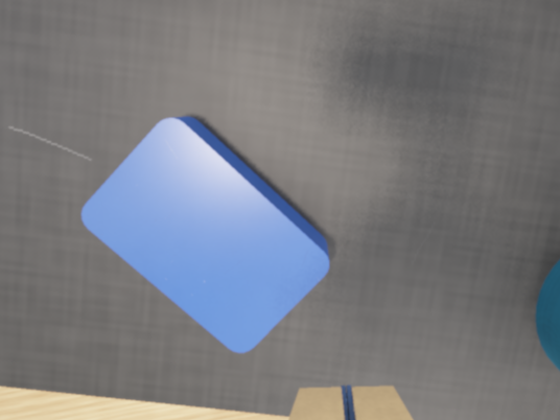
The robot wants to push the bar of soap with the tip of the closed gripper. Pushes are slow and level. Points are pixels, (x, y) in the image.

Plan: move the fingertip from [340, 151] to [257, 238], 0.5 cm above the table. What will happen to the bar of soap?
It slides, and turns clockwise by about 35° (seen from above).
